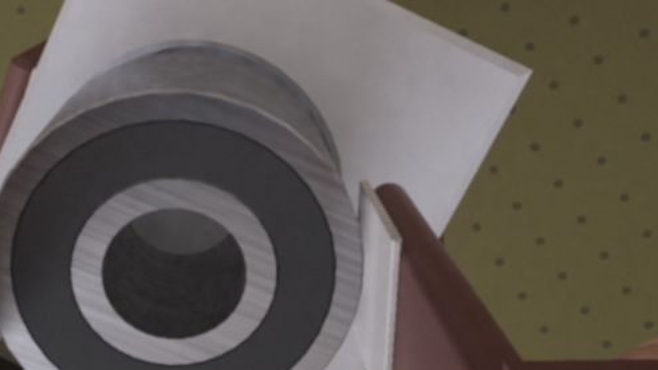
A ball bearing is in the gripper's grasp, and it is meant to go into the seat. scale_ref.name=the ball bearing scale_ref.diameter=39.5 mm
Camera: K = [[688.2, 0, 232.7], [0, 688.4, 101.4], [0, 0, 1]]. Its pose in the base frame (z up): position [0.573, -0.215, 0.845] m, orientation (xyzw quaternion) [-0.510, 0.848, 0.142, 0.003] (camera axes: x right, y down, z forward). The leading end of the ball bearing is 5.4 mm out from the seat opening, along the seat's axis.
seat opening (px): [190, 191]
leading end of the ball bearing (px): [183, 201]
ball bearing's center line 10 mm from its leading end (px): [179, 236]
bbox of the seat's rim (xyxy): [51, 46, 335, 327]
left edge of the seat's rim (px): [51, 187]
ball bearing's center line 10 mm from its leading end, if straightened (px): [168, 225]
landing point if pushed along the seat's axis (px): [189, 191]

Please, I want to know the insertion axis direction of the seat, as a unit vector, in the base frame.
[-0.07, 0.10, -0.99]

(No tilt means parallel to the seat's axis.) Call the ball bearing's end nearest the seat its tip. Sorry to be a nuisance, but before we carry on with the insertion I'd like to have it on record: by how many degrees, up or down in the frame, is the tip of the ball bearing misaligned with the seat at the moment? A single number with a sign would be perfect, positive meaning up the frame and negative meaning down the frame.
+7°

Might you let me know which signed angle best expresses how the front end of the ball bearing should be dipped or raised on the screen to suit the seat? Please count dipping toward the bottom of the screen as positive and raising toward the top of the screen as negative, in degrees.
+7°

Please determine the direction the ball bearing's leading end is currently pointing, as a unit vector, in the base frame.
[0.10, 0.14, -0.98]

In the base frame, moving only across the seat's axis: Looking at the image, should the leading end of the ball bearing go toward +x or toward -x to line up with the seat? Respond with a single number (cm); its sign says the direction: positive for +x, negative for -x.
0.00

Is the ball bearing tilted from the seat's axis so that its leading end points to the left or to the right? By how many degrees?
left, 7°

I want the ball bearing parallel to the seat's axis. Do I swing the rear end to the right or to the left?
left

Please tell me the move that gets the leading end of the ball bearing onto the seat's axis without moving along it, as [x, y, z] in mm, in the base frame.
[0.0, -0.1, 0.0]
